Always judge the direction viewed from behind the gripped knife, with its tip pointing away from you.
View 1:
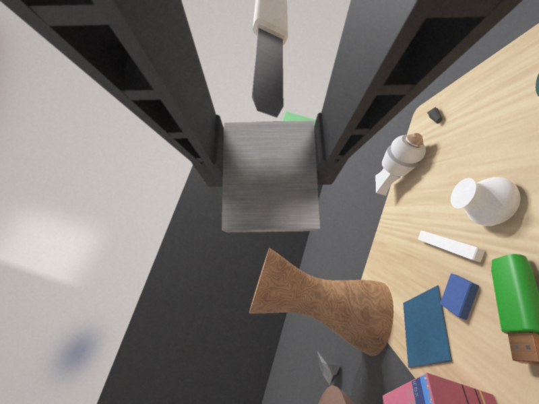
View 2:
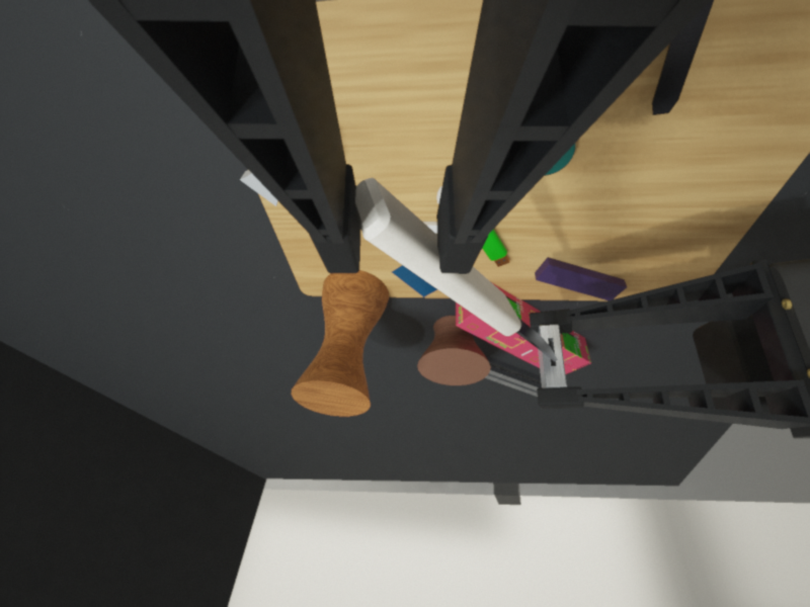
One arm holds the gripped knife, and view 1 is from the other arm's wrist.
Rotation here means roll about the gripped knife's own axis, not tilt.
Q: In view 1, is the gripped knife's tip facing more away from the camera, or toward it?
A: Toward
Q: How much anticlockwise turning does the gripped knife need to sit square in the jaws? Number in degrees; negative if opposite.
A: -20
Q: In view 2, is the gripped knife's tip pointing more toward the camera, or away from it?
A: Away
